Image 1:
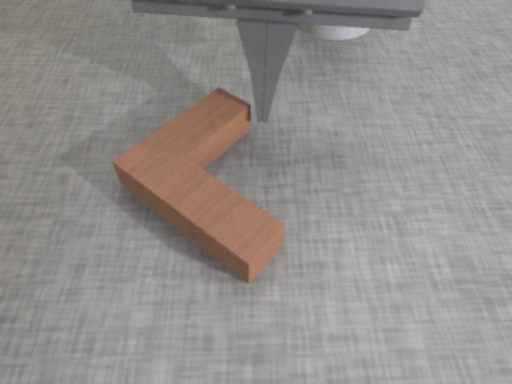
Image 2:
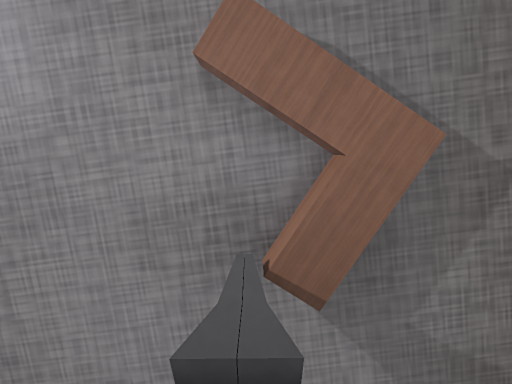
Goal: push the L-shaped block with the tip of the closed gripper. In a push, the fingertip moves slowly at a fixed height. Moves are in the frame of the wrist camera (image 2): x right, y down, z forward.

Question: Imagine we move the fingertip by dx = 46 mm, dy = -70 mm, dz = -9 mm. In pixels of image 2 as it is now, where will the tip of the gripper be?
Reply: (379, 61)

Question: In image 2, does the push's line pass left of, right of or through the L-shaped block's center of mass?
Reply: Through it

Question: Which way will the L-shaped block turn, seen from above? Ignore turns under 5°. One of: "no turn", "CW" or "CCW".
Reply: no turn

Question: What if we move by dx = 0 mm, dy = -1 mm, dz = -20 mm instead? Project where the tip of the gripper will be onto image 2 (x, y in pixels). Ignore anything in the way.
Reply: (242, 273)
